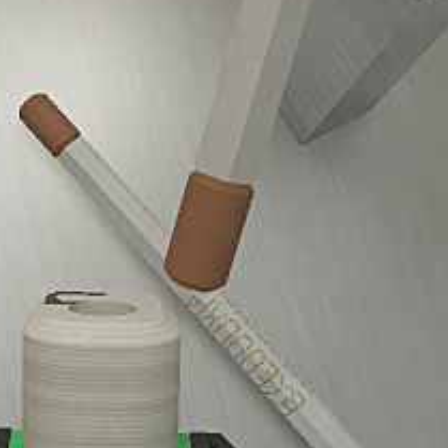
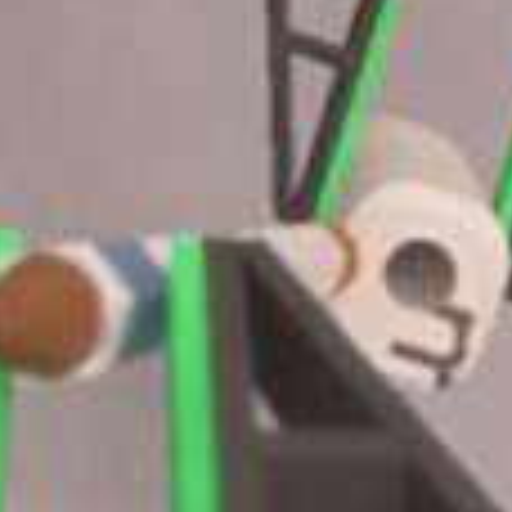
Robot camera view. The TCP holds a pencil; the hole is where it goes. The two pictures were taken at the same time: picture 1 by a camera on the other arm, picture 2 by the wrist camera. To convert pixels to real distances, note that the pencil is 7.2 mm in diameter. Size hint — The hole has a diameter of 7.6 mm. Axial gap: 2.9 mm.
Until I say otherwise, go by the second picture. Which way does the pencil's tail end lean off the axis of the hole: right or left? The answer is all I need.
Left
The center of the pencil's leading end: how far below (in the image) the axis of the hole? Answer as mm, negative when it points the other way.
-2
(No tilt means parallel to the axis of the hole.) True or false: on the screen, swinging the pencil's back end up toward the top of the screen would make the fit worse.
True
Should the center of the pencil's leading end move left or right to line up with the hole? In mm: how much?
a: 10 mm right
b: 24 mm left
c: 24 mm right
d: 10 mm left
a
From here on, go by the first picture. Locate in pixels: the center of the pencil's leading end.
(192, 282)
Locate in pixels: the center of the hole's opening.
(102, 308)
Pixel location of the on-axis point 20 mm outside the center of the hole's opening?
(105, 126)
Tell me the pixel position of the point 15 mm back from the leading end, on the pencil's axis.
(230, 153)
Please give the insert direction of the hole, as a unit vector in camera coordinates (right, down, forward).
[-0.01, 0.99, 0.15]
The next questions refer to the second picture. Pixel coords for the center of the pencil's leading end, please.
(325, 258)
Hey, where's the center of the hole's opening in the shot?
(420, 275)
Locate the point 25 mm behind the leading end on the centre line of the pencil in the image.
(290, 266)
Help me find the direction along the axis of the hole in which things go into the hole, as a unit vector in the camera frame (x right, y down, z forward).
[0.08, -0.05, 1.00]
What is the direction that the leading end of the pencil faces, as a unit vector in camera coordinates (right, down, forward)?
[0.25, 0.17, 0.95]
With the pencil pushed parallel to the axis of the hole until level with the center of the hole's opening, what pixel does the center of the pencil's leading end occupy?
(324, 251)
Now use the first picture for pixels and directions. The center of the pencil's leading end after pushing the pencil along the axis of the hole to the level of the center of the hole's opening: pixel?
(191, 308)
